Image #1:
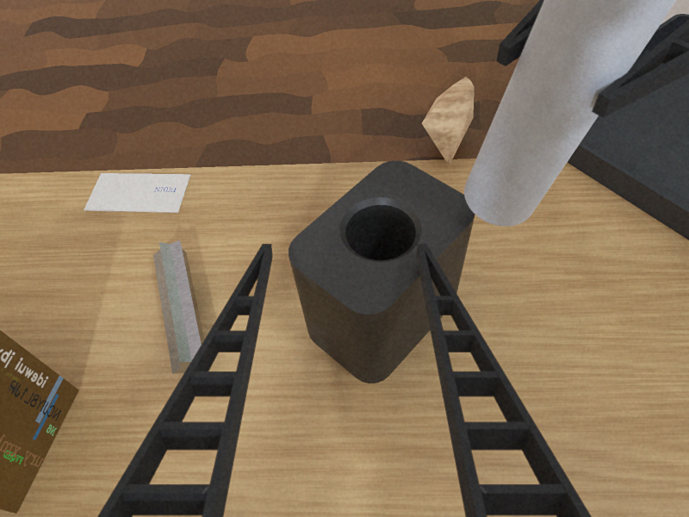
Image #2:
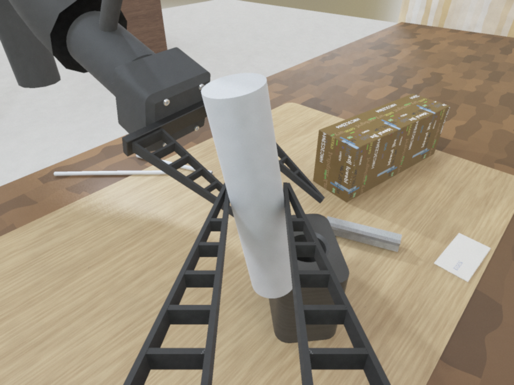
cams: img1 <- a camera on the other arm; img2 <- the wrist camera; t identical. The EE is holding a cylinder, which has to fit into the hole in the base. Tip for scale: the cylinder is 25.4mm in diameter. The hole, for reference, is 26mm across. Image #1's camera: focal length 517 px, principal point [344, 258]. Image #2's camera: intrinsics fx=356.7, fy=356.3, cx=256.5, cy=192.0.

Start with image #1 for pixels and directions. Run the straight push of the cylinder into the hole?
Not yet. Tilt the cylinder's upper end 8° left and 5° farther from the camera, pivoting on its bottom. Shift the cylinder 40 mm left and 15 mm closer to the camera. Then guide it straight in.
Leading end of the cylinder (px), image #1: [499, 195]
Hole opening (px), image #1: [380, 228]
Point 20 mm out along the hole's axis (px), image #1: [380, 191]
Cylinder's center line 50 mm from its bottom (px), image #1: [557, 89]
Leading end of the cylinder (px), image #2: [273, 279]
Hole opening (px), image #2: [306, 245]
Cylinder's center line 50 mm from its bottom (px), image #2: [260, 213]
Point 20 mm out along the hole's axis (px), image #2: [309, 223]
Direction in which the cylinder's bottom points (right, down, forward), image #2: [0.16, 0.79, 0.59]
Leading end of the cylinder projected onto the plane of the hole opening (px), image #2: [273, 289]
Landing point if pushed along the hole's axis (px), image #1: [495, 211]
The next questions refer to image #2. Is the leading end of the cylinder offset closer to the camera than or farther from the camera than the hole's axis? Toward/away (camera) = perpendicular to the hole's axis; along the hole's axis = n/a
Closer
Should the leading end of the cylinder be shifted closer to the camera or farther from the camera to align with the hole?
Farther
